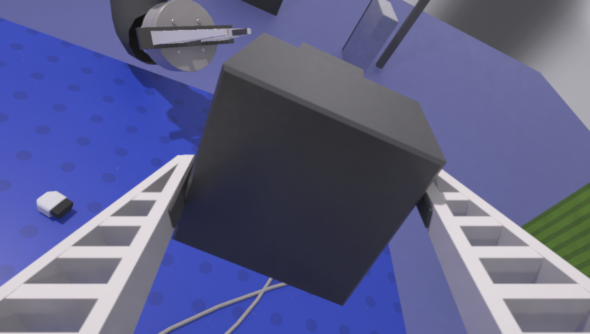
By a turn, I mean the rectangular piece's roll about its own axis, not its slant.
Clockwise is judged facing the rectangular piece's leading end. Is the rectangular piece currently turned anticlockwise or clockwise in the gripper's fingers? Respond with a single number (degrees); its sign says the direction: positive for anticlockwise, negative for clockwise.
22
